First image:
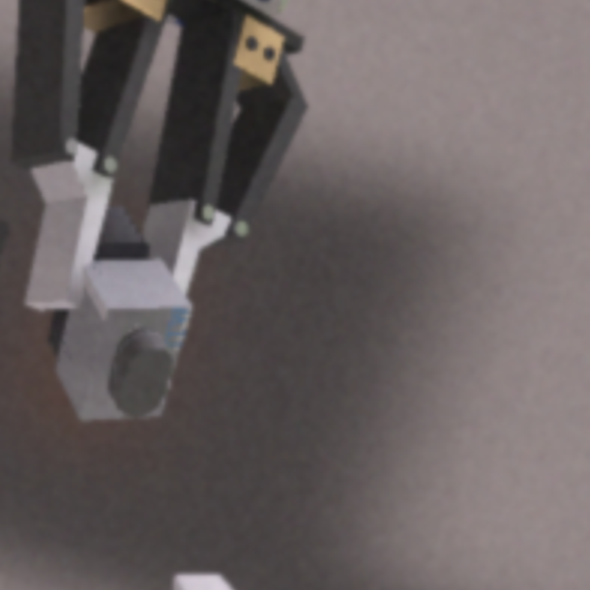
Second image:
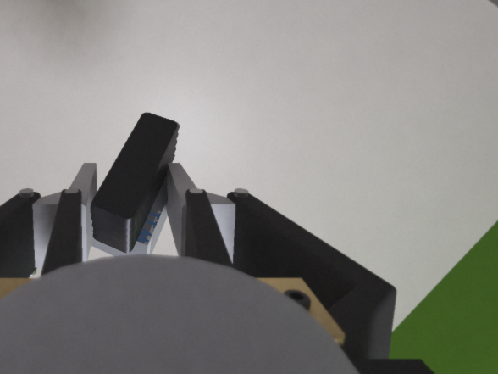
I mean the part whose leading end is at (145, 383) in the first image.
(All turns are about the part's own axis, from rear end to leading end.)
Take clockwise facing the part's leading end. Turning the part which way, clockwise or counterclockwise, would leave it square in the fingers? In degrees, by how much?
clockwise, 24 degrees
